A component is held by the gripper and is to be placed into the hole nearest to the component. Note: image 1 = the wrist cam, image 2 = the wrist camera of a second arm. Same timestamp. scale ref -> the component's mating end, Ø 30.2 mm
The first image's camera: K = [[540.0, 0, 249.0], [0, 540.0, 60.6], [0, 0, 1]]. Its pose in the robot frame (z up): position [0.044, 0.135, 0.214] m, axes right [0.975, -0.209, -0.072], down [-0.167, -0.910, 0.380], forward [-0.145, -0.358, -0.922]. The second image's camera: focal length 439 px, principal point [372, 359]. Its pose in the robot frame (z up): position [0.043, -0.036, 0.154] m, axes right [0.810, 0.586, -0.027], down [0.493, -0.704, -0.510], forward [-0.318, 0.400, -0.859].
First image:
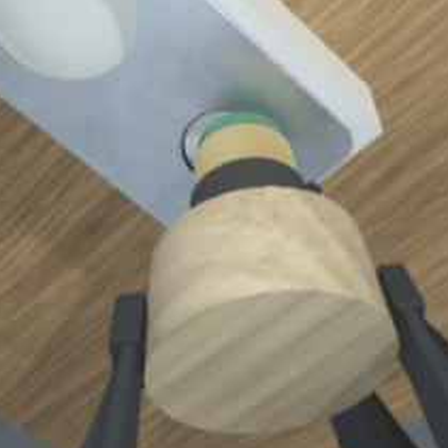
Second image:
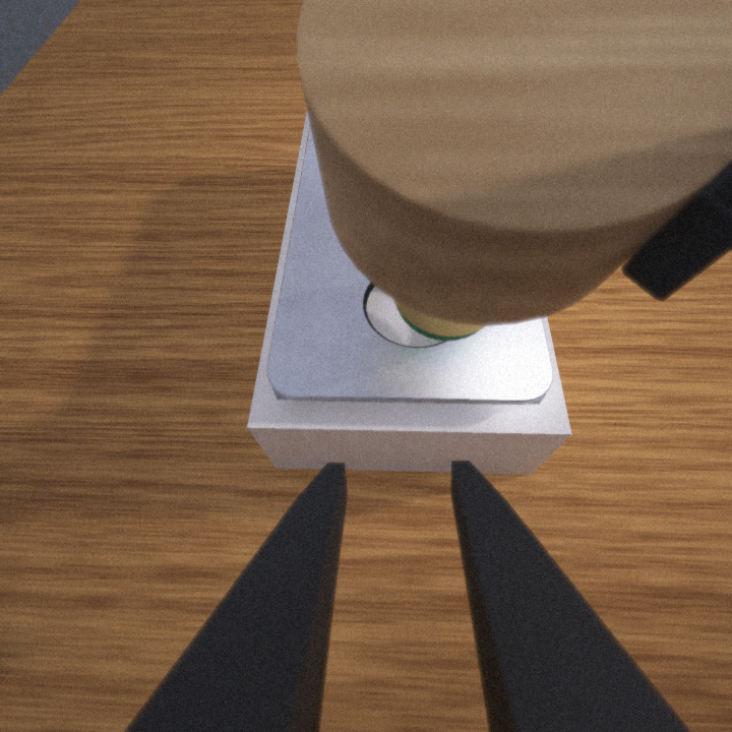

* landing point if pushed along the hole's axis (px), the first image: [242, 137]
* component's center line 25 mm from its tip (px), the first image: [248, 197]
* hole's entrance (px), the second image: [416, 302]
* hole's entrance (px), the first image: [225, 149]
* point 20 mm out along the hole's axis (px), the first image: [218, 182]
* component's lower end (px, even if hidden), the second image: [444, 294]
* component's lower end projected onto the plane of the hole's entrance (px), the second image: [442, 304]
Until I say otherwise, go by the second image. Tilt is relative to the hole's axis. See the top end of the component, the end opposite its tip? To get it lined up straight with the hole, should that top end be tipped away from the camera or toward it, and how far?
Away from the camera, 14 degrees.
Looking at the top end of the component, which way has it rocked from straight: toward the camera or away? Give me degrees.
Toward the camera, 14°
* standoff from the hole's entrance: 4.9 mm
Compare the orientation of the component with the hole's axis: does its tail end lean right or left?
right
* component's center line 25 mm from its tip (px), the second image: [458, 249]
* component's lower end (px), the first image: [240, 144]
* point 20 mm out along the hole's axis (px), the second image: [420, 255]
